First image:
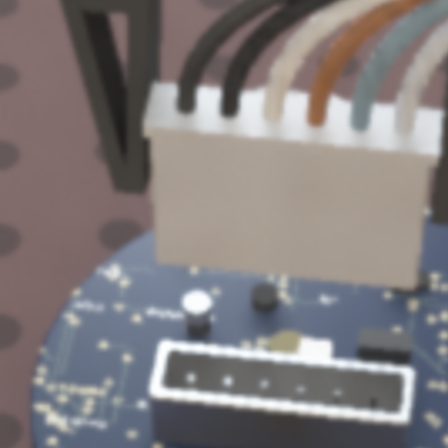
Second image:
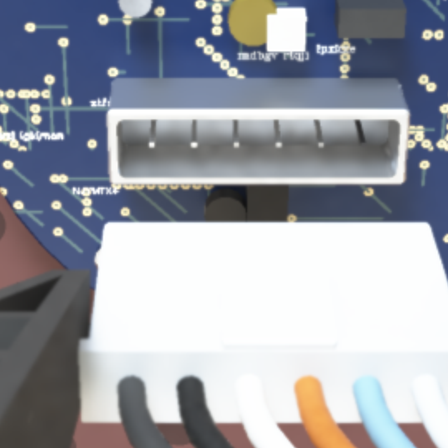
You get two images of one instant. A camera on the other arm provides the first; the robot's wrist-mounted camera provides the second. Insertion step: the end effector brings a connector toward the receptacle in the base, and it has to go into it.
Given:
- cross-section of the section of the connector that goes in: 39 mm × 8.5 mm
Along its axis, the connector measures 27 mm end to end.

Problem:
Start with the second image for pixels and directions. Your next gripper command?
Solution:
It's lined up and straight, so guide it straight in.
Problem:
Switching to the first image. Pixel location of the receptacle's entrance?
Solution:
[282, 380]
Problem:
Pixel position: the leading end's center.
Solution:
[287, 257]
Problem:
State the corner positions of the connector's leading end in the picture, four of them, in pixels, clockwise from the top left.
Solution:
[163, 224], [419, 250], [415, 291], [154, 264]
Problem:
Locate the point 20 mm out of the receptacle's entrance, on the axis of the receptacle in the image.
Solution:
[286, 295]
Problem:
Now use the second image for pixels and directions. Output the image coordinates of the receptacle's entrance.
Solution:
[258, 149]
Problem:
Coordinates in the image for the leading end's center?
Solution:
[266, 252]
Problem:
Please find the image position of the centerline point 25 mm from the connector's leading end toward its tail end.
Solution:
[277, 375]
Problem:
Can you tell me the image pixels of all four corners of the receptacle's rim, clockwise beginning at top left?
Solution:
[116, 119], [401, 119], [397, 178], [117, 178]
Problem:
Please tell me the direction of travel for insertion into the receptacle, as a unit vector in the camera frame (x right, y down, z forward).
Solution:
[0.00, -0.44, 0.90]
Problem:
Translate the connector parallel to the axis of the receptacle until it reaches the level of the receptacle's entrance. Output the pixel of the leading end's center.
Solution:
[257, 149]
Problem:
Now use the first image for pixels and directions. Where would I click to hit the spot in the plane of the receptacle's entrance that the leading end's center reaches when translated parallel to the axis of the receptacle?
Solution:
[282, 380]
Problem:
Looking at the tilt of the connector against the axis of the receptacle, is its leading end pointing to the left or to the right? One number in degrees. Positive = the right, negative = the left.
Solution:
0
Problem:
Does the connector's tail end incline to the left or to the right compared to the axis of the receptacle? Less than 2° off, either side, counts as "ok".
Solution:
ok
